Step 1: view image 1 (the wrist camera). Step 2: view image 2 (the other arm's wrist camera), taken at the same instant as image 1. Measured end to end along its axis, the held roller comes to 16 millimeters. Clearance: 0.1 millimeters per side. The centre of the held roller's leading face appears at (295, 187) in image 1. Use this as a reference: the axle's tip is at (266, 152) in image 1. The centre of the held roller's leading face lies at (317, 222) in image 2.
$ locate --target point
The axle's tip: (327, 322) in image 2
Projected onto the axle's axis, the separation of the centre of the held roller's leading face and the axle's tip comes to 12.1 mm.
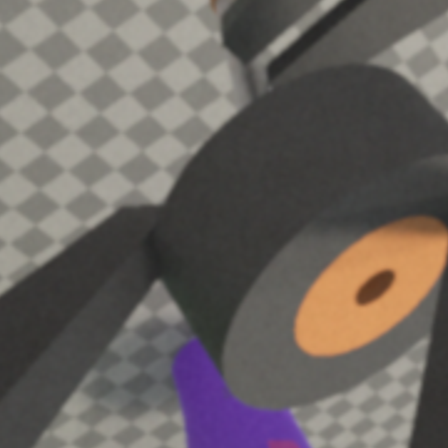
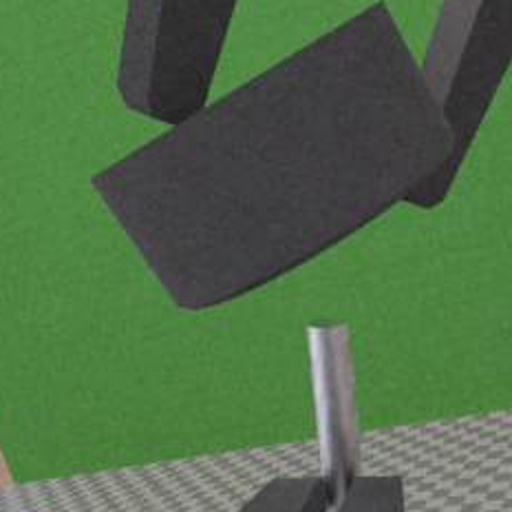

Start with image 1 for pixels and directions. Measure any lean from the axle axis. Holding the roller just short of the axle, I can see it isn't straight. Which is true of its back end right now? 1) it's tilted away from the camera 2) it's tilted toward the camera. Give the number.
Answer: 1
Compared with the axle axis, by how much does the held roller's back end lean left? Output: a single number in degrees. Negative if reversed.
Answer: -19
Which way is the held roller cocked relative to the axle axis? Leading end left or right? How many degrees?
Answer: left, 19 deg
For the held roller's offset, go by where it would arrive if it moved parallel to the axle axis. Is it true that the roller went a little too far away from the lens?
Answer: No
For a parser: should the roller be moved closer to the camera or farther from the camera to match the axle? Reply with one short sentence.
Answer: It should be moved farther from the camera.
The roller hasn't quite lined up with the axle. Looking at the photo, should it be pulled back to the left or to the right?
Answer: It should be pulled back to the left.
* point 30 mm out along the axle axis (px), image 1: (304, 311)
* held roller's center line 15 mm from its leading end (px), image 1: (369, 280)
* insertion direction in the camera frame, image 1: [-0.24, -0.46, 0.86]
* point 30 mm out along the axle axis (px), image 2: (301, 51)
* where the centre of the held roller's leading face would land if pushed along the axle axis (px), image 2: (327, 329)
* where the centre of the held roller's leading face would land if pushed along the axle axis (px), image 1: (280, 133)
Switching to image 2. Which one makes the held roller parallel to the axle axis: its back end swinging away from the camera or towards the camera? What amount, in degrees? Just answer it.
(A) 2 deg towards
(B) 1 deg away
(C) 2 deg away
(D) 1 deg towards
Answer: C
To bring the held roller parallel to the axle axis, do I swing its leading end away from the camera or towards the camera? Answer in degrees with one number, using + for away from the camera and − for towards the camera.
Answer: -2
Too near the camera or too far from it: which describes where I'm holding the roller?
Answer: Too near the camera.
